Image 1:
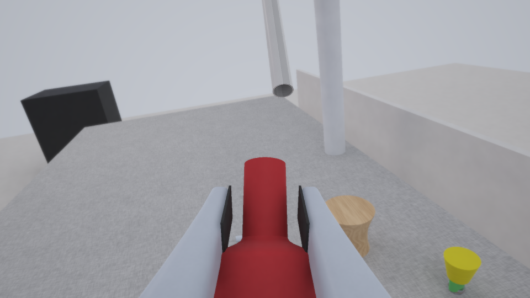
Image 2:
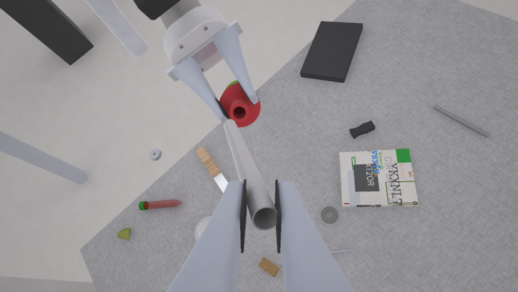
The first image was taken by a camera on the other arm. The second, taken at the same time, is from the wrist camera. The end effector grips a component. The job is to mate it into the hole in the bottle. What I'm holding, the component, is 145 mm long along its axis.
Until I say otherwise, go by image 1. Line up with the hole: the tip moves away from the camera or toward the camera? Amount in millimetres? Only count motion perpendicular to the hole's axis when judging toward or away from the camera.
Away, 0.7 mm

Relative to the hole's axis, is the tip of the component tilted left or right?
Right

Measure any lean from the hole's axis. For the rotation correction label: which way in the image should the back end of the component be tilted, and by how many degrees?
Right, 4.8°

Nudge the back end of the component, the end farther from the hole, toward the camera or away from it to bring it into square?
Toward the camera

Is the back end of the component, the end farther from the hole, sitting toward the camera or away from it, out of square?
Away from it
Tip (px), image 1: (283, 90)
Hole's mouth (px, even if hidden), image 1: (265, 164)
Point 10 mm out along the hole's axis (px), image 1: (265, 143)
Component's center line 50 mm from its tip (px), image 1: (273, 21)
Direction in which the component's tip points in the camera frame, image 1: [0.08, 0.87, -0.49]
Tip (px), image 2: (229, 125)
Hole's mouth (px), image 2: (239, 112)
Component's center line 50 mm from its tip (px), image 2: (236, 143)
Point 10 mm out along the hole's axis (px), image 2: (239, 114)
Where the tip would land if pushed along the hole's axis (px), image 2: (231, 117)
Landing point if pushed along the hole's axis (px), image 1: (285, 163)

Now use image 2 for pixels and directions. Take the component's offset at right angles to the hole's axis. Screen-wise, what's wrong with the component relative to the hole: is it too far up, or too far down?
It's too far down on the screen.

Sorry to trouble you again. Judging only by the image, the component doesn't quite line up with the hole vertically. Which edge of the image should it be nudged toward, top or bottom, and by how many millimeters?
Top, 4.1 mm

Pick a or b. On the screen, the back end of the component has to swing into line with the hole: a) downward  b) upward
b

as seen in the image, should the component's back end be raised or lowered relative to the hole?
it should be raised.
